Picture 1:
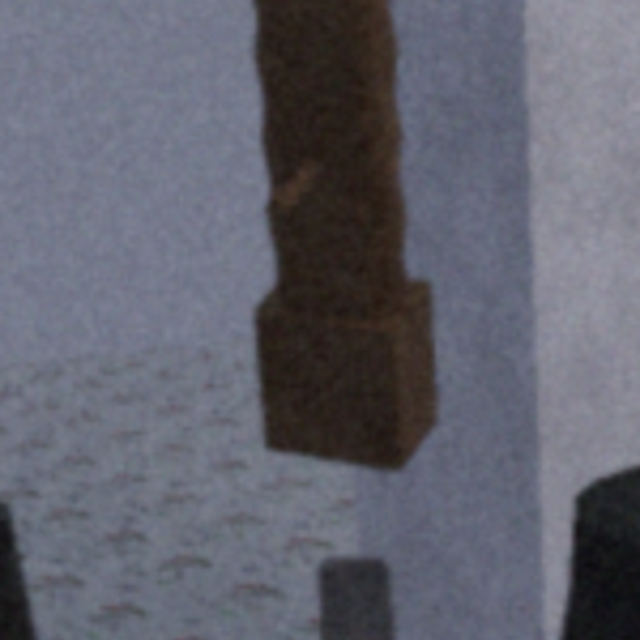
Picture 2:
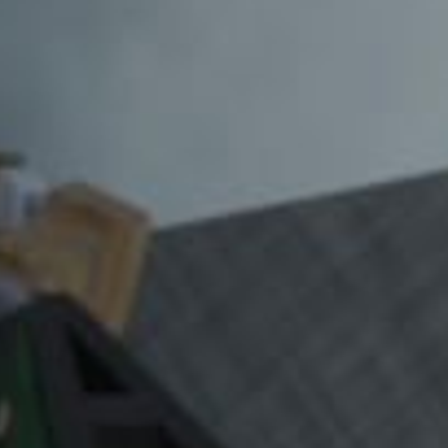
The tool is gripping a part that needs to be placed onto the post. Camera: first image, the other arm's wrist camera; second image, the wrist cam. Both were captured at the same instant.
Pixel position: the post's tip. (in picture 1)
(354, 556)
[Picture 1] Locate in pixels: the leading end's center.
(351, 435)
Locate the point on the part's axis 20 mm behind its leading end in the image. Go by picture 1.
(337, 231)
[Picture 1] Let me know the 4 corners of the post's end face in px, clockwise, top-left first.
(328, 554), (382, 554), (381, 558), (327, 558)
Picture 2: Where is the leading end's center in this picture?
(98, 253)
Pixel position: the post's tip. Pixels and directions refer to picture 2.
(53, 241)
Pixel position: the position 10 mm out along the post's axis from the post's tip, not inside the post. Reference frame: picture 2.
(64, 253)
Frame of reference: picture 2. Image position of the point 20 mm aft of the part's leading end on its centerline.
(59, 276)
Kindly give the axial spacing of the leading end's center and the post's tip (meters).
0.010
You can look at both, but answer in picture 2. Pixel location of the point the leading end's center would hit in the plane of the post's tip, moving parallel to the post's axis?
(85, 242)
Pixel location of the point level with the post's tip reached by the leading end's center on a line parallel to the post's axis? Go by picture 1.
(355, 546)
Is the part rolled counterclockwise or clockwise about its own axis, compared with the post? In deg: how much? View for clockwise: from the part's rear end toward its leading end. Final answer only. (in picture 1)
18.4° clockwise
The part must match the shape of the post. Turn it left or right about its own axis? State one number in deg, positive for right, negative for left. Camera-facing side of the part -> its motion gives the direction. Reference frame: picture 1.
18.4
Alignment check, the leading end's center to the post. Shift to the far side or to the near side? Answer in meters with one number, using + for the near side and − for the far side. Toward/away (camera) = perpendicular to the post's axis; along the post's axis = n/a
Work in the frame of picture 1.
0.004
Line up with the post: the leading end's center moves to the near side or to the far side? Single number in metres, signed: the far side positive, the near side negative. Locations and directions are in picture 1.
-0.004
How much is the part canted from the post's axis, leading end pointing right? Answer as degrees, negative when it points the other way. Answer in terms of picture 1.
1.3
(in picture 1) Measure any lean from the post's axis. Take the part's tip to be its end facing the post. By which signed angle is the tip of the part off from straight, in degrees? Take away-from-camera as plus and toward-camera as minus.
+20.3°
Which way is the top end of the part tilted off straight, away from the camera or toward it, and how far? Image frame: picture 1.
Toward the camera, 20.3 degrees
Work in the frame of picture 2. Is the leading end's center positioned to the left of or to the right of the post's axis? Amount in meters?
0.004 m right
